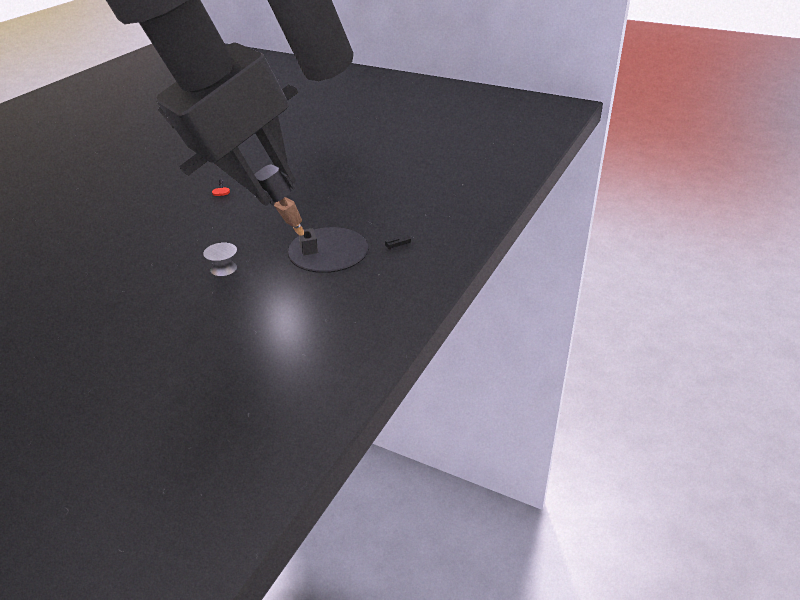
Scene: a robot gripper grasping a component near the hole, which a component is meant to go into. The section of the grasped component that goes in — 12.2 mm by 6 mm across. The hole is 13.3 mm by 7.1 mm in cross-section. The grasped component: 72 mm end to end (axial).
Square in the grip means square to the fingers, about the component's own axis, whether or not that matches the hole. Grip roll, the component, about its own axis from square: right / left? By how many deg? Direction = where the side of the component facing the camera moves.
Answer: Hard to tell from this view: probably between 18° left and 19° right. A closer look or another angle would help.
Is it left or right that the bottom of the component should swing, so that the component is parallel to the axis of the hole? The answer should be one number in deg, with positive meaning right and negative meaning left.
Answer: -20
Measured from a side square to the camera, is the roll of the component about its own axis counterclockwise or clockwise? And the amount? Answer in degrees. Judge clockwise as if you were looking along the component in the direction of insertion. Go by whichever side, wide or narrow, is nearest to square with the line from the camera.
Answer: Can't tell exactly from this view: probably between 14° clockwise and 23° counterclockwise. I'd look again from closer, or from another side.
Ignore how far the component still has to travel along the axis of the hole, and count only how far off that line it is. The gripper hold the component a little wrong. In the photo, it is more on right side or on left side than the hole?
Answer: Left side
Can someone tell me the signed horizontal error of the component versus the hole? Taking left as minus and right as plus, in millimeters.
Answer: -6 mm
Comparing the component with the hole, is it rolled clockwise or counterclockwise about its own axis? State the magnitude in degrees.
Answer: Unclear from this view: probably between 1° counterclockwise and 37° counterclockwise. I'd look again from closer, or from another side.
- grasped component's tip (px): (300, 233)
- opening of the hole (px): (307, 234)
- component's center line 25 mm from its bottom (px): (289, 213)
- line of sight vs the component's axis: 61°
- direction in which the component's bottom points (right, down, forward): [0.35, 0.71, 0.61]
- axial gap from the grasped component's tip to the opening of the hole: 2 mm
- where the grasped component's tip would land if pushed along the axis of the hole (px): (301, 235)
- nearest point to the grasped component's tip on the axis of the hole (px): (307, 232)
